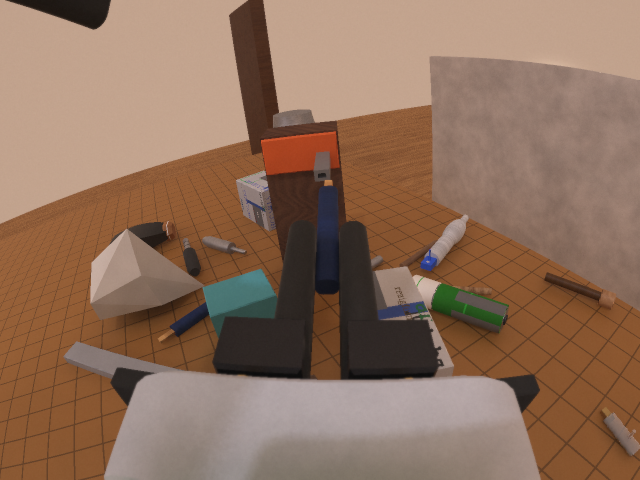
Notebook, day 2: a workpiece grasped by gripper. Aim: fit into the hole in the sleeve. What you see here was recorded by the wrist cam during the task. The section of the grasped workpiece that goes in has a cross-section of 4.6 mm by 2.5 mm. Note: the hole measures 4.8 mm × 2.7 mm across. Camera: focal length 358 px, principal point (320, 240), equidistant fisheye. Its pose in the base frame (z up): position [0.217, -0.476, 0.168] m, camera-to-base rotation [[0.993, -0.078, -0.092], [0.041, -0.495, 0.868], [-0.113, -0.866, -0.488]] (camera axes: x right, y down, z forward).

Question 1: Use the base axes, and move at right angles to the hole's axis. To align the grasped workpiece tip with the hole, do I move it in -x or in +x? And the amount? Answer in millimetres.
-x, 3.6 mm
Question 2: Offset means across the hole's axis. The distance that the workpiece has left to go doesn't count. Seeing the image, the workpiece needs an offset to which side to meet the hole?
The left
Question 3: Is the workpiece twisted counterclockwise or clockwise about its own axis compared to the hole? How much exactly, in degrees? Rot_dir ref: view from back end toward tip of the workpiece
Can't tell exactly from this view: probably between 13° clockwise and 17° counterclockwise. I'd look again from closer, or from another side.
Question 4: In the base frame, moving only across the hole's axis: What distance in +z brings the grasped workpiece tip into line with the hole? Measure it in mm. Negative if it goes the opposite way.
0.4
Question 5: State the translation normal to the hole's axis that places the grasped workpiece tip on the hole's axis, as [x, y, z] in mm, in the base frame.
[-3.6, 0.0, 0.4]
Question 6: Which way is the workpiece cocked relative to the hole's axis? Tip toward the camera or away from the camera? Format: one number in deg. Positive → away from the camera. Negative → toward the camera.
-5
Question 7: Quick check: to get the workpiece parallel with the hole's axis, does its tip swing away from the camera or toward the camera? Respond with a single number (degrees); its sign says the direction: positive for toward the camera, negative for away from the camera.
-5
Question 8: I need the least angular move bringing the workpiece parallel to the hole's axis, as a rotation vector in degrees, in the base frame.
[-5, 0, 0]
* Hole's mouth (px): (322, 175)
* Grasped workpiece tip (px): (328, 182)
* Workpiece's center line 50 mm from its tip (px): (327, 236)
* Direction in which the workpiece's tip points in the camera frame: [0.03, -0.57, 0.82]
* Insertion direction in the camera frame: [0.03, -0.49, 0.87]
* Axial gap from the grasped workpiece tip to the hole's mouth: 10.3 mm
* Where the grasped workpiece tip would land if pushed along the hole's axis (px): (328, 175)
